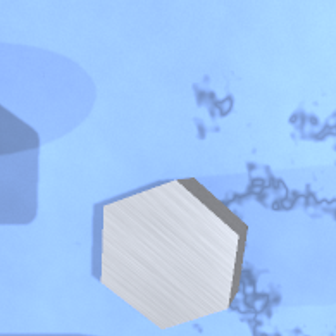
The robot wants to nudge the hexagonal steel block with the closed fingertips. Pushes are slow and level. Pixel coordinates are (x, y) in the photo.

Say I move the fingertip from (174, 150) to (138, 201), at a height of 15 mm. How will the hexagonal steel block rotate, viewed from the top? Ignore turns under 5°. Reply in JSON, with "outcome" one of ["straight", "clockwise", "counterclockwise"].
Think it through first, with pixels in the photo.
In the photo, it goes mostly down.
The center of mass is at (178, 253).
The push's line passes left of the center of mass.
Pushing down, left of the center of mass, turns it counterclockwise.
Answer: {"outcome": "counterclockwise"}
